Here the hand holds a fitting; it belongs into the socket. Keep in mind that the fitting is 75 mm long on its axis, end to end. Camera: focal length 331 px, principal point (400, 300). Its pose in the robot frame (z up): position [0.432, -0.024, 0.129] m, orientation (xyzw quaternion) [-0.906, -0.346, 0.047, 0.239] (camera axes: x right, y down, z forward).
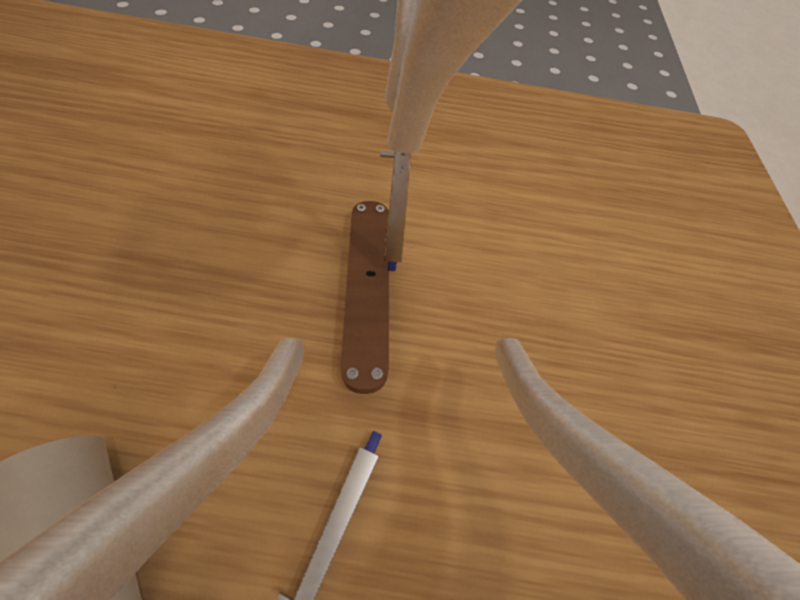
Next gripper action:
Swing the fitting's tail end 13 deg towards the camera, pivoting on its bottom. Shift the fitting 8.9 mm left and 2.4 mm towards the camera. Then slide it straight in.
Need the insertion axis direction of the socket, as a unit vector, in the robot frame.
[0.00, 0.00, -1.00]
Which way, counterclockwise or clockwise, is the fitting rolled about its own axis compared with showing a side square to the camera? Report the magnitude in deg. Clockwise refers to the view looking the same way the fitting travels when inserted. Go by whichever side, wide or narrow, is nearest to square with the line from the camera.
Unclear from this view: somewhere between 22 deg clockwise and 10 deg counterclockwise. I'd look again from closer, or from another side.
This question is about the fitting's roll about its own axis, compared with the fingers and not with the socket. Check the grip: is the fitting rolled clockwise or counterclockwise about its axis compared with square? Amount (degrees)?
Unclear from this view: somewhere between 16 deg clockwise and 17 deg counterclockwise. I'd look again from closer, or from another side.
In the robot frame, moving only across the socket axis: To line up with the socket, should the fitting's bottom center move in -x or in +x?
-x
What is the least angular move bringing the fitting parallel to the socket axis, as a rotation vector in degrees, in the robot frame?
[10, 8, 0]
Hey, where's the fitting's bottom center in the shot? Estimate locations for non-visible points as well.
(391, 269)
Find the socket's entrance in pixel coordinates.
(370, 273)
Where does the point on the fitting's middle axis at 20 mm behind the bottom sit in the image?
(395, 232)
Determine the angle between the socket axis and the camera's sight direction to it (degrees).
32
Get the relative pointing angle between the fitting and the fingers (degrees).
26
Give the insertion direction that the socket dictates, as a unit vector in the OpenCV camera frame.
[-0.08, 0.47, 0.88]
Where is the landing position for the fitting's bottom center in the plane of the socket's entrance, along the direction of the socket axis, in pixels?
(391, 270)
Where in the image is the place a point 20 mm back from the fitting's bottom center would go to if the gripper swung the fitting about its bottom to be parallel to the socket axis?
(395, 240)
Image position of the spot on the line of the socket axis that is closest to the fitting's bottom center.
(370, 273)
